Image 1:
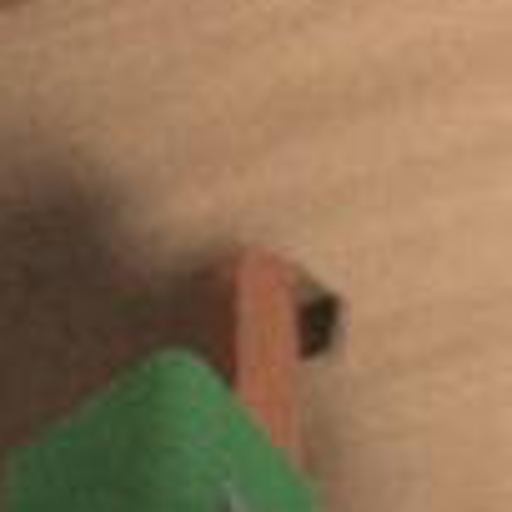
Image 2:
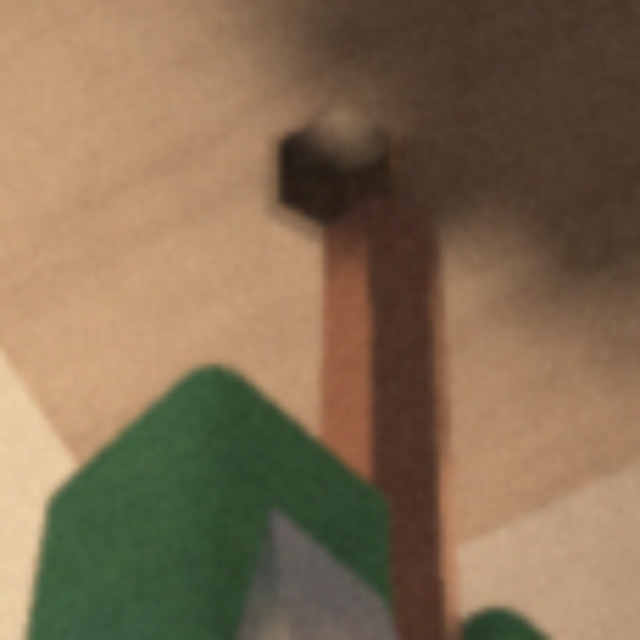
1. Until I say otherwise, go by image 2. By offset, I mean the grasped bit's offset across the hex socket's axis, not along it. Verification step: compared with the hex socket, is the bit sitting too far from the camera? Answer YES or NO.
YES
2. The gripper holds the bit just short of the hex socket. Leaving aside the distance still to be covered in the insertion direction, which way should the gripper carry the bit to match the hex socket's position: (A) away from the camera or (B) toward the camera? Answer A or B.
B
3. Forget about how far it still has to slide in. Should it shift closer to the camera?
Yes
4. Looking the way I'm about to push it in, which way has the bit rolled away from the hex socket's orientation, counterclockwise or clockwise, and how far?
Counterclockwise, 17°.
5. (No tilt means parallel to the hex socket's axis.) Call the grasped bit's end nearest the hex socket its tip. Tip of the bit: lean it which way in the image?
Left
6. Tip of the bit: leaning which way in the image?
Right
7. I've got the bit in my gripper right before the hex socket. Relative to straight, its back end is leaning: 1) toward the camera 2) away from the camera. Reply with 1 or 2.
2
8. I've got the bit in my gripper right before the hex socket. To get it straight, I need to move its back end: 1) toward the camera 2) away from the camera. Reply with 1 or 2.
1
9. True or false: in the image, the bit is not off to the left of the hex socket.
True
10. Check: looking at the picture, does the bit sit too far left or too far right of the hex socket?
Too far right
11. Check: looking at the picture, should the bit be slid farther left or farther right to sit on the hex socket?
Farther left
